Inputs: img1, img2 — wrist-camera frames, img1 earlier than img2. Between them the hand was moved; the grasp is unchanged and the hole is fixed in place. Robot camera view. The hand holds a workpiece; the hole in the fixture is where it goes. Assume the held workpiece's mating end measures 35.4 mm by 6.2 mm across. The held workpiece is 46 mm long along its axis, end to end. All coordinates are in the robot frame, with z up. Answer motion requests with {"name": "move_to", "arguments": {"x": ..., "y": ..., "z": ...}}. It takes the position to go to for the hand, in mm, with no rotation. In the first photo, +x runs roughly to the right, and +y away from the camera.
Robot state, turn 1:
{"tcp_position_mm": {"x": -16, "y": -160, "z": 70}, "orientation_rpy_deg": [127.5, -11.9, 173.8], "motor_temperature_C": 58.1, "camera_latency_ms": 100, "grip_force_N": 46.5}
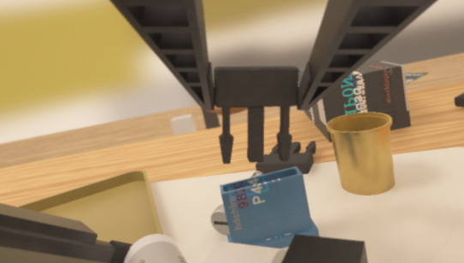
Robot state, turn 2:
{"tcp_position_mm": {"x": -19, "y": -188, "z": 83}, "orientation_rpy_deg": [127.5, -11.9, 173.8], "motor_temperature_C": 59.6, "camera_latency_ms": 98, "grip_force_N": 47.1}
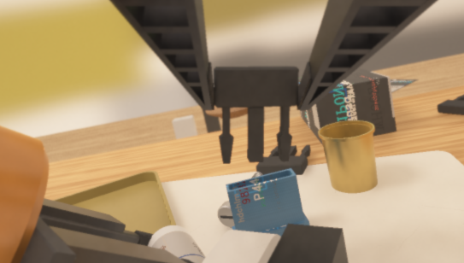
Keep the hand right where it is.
{"name": "move_to", "arguments": {"x": -19, "y": -188, "z": 83}}
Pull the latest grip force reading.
47.1 N
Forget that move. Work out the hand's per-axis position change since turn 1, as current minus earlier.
{"x": -3, "y": -28, "z": 13}
